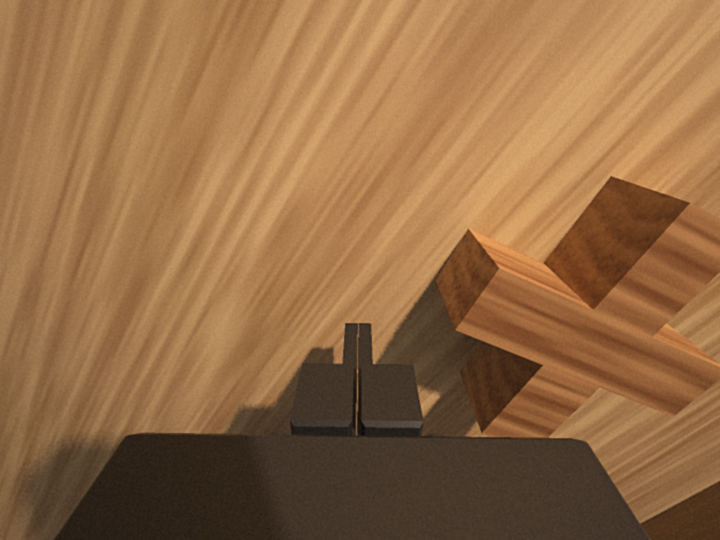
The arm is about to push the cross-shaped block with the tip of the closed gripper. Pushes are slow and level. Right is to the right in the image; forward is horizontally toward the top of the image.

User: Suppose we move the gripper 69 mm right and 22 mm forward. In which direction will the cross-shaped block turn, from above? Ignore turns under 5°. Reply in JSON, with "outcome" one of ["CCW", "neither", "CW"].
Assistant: {"outcome": "CW"}

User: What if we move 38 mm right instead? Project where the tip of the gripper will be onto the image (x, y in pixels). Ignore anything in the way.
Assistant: [461, 340]

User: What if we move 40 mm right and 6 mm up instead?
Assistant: [470, 351]

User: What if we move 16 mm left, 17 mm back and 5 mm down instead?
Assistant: [318, 365]

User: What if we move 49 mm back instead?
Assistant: [358, 430]

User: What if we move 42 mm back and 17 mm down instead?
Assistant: [358, 389]

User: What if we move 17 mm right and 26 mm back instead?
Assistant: [400, 391]

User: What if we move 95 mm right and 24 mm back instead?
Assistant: [593, 388]
